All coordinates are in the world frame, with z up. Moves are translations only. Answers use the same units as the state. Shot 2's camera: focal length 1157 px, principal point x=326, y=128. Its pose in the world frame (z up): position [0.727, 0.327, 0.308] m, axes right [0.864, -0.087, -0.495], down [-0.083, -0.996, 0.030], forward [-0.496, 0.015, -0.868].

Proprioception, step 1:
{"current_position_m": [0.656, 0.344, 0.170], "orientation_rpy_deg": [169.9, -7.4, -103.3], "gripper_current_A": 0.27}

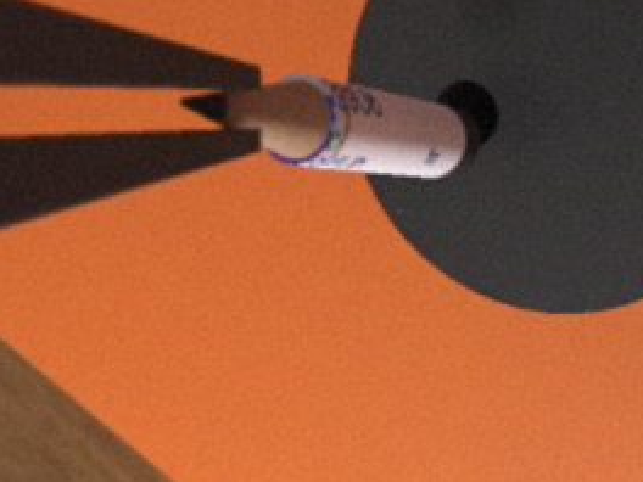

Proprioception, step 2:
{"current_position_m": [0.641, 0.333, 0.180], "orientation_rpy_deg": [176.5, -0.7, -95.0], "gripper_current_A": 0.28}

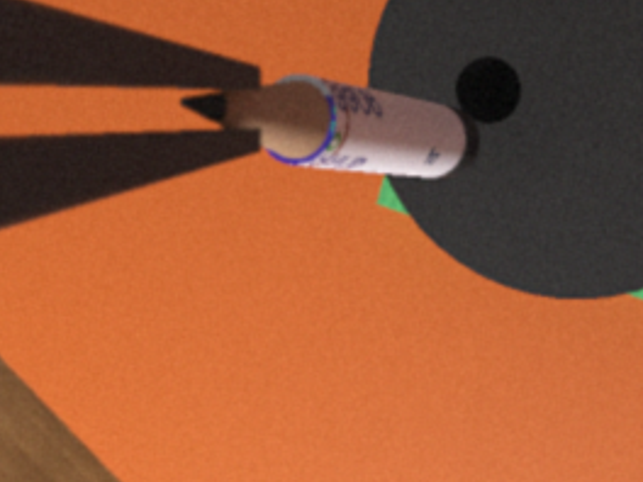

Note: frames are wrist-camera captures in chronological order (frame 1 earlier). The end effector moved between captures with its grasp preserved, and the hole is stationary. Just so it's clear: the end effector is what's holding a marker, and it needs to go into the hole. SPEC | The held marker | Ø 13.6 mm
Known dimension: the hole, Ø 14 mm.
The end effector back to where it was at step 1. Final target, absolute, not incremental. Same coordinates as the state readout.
[0.656, 0.344, 0.170]
